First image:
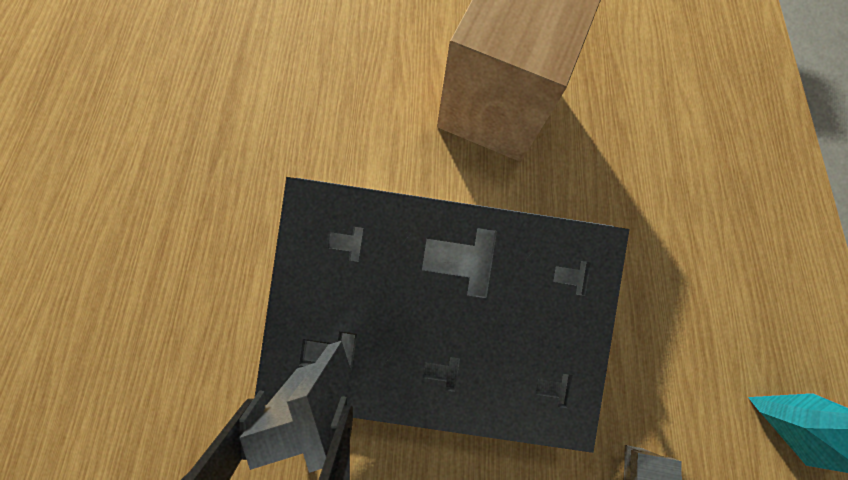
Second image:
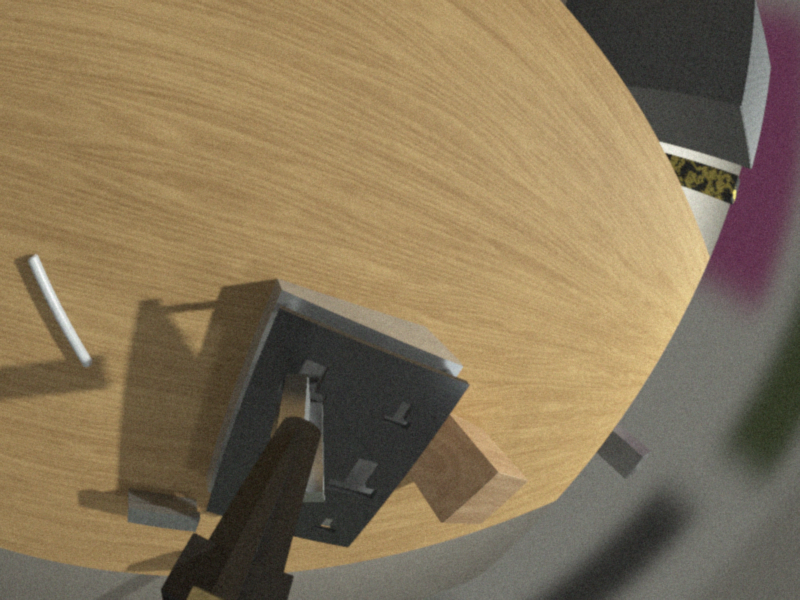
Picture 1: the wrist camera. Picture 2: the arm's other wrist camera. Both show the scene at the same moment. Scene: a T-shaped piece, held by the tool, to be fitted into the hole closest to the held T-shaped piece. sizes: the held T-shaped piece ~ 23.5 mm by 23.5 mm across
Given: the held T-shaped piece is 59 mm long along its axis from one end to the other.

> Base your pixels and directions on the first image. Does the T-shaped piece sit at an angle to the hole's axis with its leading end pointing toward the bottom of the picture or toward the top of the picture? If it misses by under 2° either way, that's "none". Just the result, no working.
none
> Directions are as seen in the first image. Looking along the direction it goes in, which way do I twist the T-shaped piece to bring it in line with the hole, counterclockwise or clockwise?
Twist it 25.3° clockwise.
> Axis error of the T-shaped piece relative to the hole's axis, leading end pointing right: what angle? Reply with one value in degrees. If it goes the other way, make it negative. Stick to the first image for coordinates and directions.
-1.4
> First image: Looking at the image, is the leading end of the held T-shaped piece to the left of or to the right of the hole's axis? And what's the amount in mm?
1 mm right
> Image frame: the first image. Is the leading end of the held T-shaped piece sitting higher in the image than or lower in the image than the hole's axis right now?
lower
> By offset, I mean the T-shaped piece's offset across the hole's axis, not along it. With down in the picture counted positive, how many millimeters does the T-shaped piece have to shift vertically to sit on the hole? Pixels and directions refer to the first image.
-4 mm
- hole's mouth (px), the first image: (327, 355)
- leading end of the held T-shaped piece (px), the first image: (324, 371)
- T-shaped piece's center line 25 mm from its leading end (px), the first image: (310, 395)
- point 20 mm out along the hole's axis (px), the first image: (315, 370)
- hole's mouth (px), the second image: (308, 382)
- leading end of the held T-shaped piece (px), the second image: (298, 393)
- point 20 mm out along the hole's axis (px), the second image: (306, 404)
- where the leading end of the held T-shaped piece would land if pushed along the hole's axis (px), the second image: (299, 382)
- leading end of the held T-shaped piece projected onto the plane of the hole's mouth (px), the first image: (330, 364)
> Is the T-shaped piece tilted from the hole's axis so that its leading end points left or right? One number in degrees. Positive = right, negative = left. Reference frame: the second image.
0.5
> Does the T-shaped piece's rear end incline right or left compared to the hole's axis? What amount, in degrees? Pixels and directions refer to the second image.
0.5° left
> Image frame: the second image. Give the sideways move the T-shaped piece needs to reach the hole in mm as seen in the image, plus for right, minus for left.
+4 mm
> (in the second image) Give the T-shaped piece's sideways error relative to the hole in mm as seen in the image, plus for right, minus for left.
-4 mm
